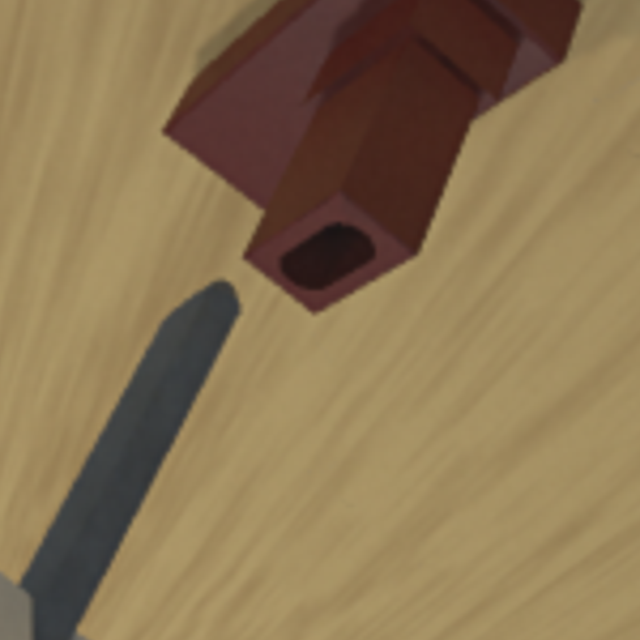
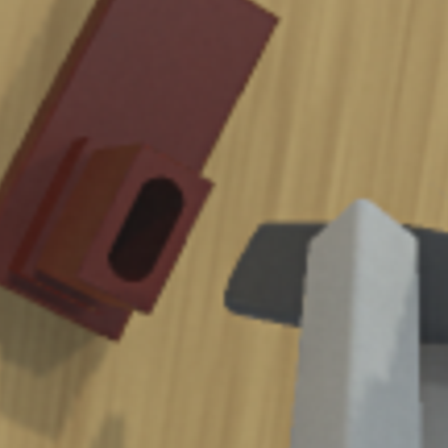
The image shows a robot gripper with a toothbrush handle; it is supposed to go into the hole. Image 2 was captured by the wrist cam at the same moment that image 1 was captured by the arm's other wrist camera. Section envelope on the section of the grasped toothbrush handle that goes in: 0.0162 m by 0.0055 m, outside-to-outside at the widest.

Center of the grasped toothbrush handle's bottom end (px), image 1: (212, 295)
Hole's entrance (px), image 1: (326, 257)
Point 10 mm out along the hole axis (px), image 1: (303, 306)
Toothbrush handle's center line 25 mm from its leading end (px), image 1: (137, 435)
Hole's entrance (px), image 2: (146, 229)
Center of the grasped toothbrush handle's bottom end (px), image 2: (245, 267)
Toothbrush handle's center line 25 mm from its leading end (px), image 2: (306, 274)
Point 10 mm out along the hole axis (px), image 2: (162, 230)
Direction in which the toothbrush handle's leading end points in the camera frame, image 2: [-0.47, -0.05, 0.88]
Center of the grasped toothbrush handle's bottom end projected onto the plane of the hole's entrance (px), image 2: (210, 262)
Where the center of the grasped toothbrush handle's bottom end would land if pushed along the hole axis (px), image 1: (258, 204)
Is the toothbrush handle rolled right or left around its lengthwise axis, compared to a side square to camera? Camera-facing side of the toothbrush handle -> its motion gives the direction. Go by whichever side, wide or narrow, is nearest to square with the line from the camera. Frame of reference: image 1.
Right
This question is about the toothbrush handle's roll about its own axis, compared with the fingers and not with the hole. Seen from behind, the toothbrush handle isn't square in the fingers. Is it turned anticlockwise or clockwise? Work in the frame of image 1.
anticlockwise
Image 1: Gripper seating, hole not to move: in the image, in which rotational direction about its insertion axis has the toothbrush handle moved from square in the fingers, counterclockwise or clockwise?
Counterclockwise
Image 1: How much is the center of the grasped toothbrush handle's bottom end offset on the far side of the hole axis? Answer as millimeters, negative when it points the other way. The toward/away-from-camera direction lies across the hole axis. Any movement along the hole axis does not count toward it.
-4
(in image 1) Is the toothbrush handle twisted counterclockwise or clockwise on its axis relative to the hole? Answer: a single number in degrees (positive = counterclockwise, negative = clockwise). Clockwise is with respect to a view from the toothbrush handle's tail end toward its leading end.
-1
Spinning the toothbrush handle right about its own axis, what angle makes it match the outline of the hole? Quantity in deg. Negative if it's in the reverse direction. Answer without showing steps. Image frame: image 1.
-1
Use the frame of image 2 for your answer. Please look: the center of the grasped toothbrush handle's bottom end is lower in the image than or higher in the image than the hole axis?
Lower
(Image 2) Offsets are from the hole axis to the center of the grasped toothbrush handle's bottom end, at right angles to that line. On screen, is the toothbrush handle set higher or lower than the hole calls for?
lower
